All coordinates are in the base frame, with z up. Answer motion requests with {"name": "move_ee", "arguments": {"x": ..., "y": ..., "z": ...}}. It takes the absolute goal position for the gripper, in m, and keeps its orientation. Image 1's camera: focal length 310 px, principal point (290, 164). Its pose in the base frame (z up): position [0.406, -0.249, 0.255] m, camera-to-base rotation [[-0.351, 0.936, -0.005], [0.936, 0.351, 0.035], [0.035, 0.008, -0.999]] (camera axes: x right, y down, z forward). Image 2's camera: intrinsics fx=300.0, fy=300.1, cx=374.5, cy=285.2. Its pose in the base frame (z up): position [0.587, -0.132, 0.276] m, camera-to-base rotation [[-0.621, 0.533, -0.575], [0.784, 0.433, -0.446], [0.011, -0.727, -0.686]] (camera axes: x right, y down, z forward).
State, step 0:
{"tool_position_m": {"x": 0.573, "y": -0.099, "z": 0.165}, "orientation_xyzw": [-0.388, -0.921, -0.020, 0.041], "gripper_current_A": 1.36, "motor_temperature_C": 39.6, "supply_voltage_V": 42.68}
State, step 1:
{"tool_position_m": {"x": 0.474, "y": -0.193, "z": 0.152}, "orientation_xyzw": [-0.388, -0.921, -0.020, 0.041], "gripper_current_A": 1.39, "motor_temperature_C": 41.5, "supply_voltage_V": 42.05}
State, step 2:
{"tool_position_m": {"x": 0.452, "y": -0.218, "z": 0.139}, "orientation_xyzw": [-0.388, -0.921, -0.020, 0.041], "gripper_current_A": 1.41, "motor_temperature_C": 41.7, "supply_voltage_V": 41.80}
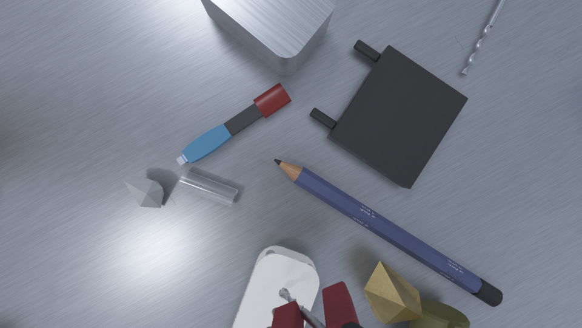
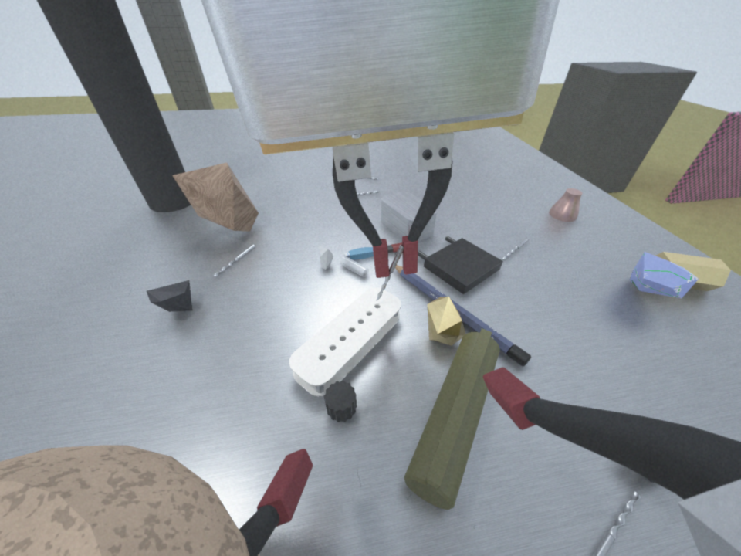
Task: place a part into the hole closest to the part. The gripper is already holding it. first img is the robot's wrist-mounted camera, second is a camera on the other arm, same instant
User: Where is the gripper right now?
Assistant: {"x": 0.452, "y": -0.218, "z": 0.139}
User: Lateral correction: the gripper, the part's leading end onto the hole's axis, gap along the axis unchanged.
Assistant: {"name": "move_ee", "arguments": {"x": 0.454, "y": -0.216, "z": 0.139}}
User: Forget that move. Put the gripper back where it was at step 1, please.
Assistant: {"name": "move_ee", "arguments": {"x": 0.474, "y": -0.193, "z": 0.152}}
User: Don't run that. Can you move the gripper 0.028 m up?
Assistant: {"name": "move_ee", "arguments": {"x": 0.452, "y": -0.218, "z": 0.167}}
